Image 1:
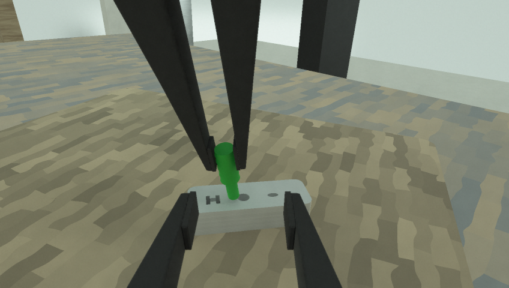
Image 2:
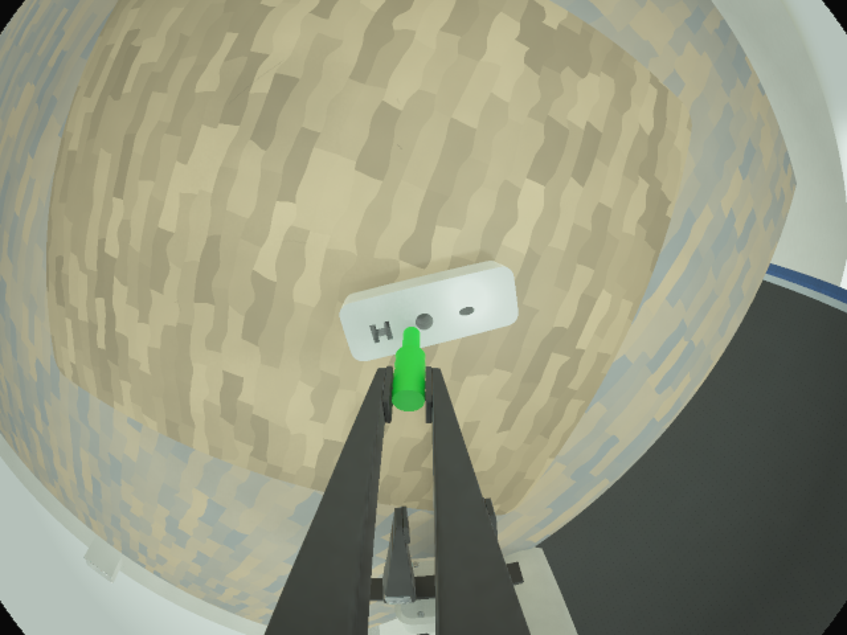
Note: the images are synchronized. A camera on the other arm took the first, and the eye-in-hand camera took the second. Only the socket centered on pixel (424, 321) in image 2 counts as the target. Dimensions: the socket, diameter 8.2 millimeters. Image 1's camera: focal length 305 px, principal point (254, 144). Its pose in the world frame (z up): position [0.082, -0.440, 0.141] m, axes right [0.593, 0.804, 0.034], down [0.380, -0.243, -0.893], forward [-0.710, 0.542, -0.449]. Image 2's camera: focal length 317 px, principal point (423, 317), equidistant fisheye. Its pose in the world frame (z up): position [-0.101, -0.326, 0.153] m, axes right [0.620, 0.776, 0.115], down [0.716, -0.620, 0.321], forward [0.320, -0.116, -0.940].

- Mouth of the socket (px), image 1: (243, 197)
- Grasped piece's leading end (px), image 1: (233, 195)
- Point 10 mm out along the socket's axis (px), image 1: (243, 184)
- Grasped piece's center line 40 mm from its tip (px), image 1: (224, 149)
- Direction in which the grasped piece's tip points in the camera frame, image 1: [0.09, 0.76, 0.64]
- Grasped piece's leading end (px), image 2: (411, 333)
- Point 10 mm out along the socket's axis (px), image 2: (427, 329)
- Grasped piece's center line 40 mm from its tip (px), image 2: (408, 399)
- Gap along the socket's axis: 3.7 mm
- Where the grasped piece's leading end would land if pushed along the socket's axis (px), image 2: (411, 330)
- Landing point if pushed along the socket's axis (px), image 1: (233, 200)
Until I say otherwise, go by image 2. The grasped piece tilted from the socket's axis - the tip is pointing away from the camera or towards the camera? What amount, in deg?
Towards, 12 degrees
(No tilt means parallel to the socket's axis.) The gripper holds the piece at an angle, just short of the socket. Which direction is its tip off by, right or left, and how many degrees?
Right, 10 degrees
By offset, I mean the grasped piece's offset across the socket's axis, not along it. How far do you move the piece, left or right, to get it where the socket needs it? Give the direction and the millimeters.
6.9 mm right
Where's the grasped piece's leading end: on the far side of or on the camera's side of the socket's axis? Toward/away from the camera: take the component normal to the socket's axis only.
Far side
